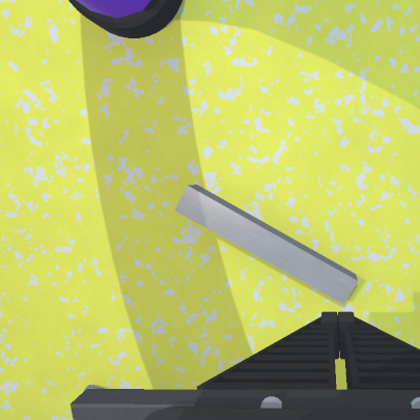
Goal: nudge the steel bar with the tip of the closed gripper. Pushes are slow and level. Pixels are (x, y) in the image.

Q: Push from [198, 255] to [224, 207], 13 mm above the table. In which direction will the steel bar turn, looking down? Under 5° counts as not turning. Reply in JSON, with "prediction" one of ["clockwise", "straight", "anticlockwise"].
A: {"prediction": "clockwise"}
